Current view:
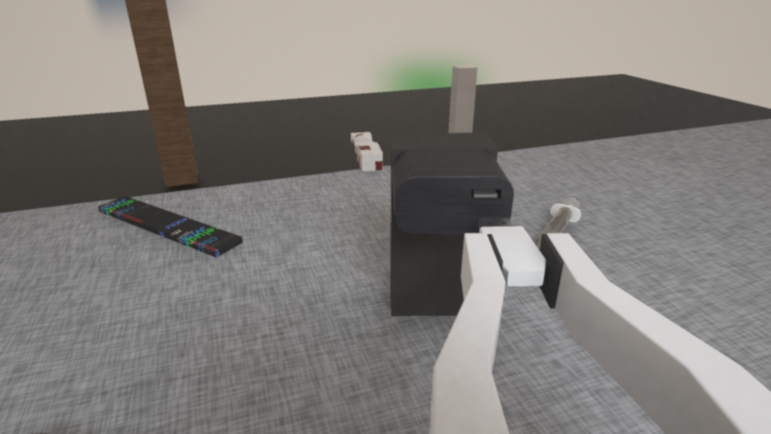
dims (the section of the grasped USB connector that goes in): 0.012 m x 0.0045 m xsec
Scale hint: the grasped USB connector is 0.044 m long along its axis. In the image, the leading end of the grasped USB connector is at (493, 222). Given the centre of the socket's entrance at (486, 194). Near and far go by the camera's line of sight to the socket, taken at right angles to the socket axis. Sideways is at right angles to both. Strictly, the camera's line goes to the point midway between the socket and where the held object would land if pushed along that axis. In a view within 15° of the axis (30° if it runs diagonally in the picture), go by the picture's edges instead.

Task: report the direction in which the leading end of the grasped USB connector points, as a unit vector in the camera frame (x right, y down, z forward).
[-0.04, -0.40, 0.92]
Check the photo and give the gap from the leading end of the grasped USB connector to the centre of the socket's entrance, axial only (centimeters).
0.68 cm
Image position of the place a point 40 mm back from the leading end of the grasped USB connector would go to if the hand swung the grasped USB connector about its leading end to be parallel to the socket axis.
(518, 277)
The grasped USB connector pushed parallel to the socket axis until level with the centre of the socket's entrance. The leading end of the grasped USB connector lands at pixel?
(489, 215)
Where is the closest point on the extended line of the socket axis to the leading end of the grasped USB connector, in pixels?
(489, 201)
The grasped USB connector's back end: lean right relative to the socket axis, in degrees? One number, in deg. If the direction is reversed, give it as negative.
+3
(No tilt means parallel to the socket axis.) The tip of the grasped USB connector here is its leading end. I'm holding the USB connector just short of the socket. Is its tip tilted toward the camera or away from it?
Away from the camera.
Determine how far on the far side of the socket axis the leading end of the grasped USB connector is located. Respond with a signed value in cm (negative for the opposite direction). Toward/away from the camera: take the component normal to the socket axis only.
+0.95
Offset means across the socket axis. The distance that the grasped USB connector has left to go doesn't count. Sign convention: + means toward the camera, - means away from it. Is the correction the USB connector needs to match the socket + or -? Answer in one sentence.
The correction is +.
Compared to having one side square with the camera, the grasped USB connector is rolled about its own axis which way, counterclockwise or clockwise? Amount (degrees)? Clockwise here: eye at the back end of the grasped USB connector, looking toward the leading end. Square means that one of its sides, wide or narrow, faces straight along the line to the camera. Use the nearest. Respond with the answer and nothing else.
clockwise, 32°
